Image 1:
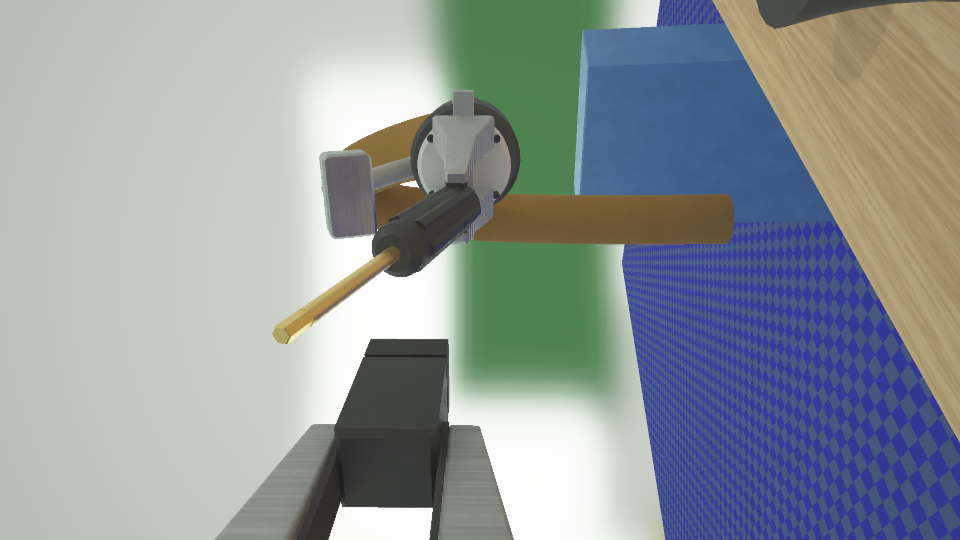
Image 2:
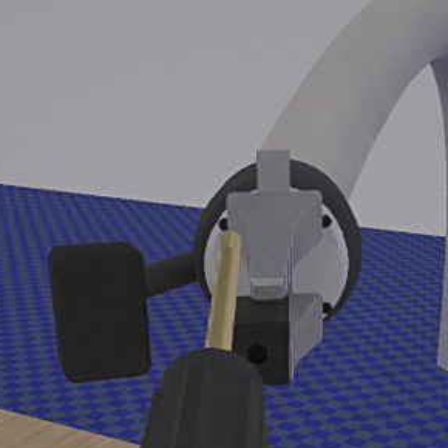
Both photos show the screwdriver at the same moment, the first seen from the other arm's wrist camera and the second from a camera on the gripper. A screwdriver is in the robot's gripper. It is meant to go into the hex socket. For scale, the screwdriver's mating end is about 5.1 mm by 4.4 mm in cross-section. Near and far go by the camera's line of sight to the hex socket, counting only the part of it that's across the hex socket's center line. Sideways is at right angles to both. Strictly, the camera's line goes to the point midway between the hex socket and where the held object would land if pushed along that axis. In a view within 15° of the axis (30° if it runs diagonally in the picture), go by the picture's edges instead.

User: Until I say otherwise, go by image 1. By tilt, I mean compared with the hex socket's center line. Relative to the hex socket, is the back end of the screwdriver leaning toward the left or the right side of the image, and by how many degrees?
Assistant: Toward the right side, 14 degrees

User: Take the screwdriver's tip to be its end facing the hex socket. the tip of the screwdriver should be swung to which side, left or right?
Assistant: right

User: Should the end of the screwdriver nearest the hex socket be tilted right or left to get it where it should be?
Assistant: right

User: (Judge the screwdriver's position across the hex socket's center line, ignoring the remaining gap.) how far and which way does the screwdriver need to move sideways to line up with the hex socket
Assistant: 30 mm right

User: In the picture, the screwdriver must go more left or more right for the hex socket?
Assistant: More right

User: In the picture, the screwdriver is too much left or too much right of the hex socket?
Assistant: Too much left
